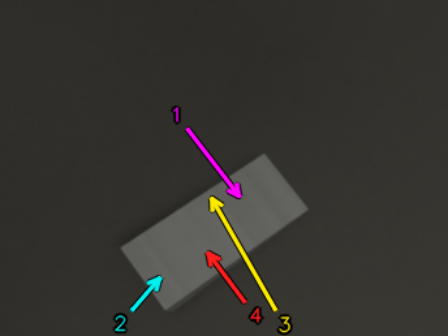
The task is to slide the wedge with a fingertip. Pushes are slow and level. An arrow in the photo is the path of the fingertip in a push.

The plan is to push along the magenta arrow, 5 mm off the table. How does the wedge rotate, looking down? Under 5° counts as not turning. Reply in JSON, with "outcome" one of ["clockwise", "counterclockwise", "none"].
{"outcome": "clockwise"}
